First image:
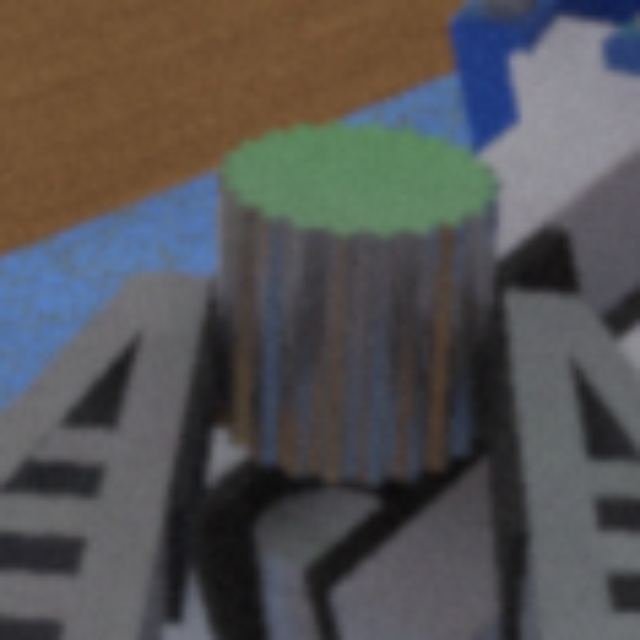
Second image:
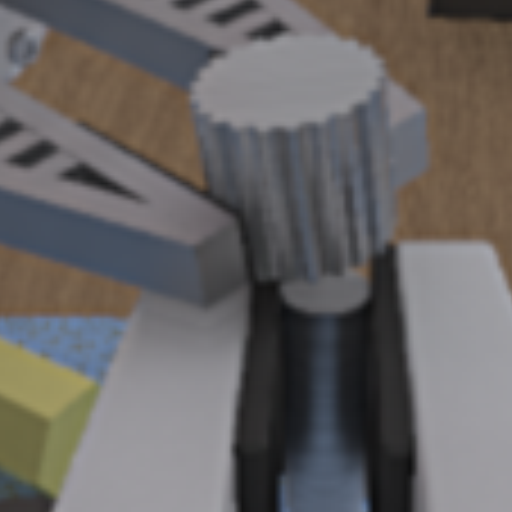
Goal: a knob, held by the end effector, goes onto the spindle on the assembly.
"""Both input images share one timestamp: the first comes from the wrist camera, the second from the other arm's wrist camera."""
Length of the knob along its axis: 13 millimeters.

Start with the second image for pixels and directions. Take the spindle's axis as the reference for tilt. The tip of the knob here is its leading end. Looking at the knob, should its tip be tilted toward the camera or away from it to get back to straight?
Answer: toward
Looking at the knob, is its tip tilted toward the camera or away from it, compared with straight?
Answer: away
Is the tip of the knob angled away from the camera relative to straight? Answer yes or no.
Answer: yes
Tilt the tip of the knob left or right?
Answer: Left
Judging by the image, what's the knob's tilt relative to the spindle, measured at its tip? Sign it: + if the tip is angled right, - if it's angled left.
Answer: 6°
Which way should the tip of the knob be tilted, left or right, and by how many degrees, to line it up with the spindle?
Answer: Left, 6 degrees
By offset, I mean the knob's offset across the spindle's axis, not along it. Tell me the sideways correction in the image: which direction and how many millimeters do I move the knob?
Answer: Right, 1.6 mm
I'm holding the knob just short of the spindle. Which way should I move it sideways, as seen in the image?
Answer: Right.
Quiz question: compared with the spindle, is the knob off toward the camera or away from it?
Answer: Toward it
